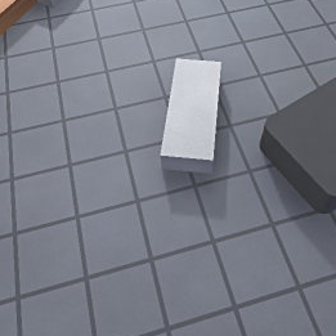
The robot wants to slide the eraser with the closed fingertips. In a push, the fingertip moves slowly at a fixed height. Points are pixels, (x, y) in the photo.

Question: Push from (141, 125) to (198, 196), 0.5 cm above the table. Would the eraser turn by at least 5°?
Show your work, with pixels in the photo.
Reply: In the photo, it goes mostly down.
The center of mass is at (192, 112).
The push's line passes left of the center of mass.
Pushing down, left of the center of mass, turns it counterclockwise.
Answer: Yes
